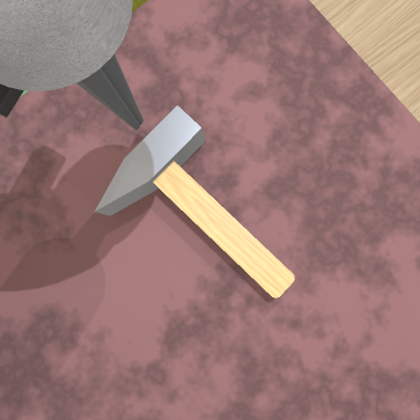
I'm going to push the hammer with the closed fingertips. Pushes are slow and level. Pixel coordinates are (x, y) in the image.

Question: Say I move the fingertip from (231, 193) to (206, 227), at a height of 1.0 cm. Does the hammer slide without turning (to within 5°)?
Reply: No
